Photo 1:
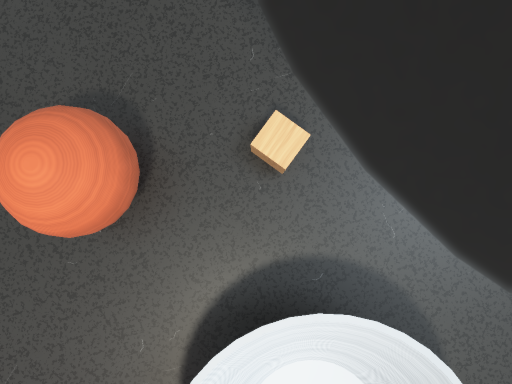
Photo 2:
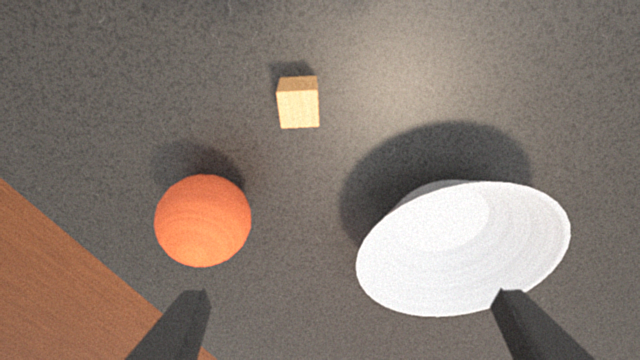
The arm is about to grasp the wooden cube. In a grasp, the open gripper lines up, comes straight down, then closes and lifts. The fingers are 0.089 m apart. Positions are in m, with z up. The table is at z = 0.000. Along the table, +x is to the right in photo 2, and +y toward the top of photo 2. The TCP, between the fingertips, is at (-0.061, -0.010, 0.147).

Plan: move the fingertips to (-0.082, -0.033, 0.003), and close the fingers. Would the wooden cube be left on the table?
Yes

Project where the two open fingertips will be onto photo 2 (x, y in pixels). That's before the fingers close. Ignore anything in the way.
(239, 133) and (366, 133)

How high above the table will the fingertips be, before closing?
0.003 m

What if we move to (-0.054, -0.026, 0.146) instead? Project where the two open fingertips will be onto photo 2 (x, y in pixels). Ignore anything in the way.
(240, 321) and (499, 321)

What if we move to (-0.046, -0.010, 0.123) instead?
(266, 241) and (508, 240)
